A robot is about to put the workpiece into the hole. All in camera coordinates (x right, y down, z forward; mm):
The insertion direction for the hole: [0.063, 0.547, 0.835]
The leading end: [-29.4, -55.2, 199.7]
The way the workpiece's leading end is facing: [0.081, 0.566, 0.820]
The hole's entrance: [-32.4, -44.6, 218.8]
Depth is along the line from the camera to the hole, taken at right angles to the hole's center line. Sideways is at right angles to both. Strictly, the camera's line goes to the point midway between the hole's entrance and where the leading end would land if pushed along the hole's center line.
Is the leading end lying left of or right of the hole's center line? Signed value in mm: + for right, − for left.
3.9

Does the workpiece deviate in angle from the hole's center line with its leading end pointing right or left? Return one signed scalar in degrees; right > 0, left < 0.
0.7

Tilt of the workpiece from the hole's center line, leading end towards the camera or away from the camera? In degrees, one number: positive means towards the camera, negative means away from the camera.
1.6

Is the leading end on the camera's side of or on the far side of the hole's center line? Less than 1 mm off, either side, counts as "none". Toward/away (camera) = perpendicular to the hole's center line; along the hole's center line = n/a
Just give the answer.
camera's side
